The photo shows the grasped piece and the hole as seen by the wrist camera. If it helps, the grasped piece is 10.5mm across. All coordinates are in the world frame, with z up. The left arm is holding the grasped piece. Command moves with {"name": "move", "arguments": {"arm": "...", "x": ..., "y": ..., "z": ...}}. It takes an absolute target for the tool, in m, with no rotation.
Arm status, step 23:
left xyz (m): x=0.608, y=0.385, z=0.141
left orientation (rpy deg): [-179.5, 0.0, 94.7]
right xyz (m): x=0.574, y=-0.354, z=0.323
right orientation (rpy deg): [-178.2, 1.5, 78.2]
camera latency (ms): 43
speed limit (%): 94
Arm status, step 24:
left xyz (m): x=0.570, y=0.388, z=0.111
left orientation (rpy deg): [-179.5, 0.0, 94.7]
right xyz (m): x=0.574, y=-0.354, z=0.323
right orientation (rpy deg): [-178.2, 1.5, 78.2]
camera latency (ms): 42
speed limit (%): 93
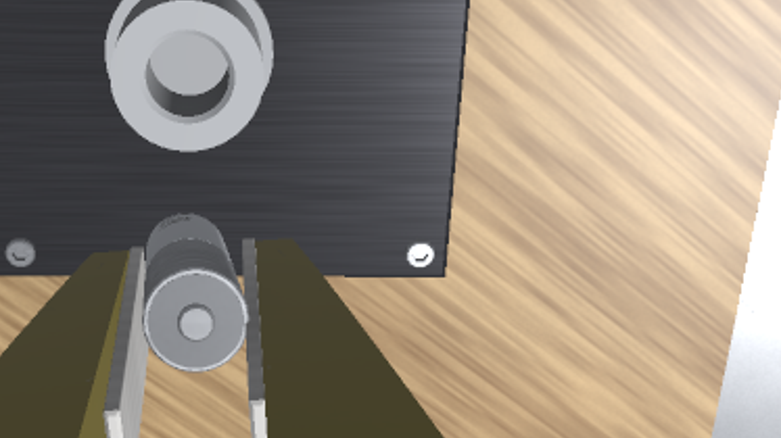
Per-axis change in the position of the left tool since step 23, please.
x=-0.038, y=0.003, z=-0.030

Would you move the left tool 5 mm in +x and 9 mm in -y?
{"name": "move", "arguments": {"arm": "left", "x": 0.575, "y": 0.379, "z": 0.111}}
